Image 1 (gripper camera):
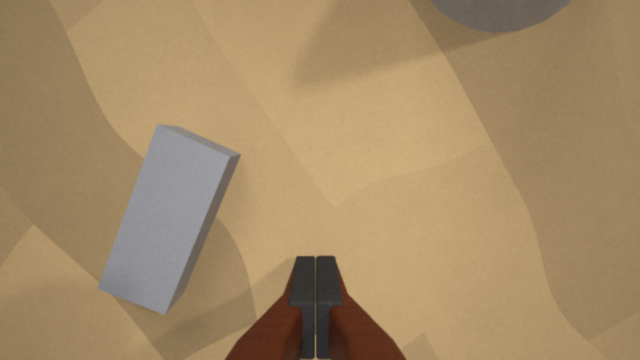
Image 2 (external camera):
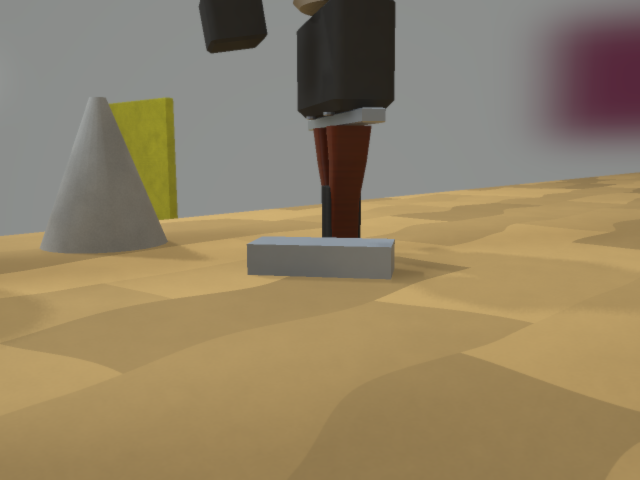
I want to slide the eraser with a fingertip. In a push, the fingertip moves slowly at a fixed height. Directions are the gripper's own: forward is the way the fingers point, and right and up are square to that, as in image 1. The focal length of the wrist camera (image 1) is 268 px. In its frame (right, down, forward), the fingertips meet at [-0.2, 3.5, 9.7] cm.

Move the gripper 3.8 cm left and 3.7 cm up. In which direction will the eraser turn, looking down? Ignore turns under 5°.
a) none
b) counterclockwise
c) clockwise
b

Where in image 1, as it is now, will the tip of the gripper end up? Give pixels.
[202, 175]
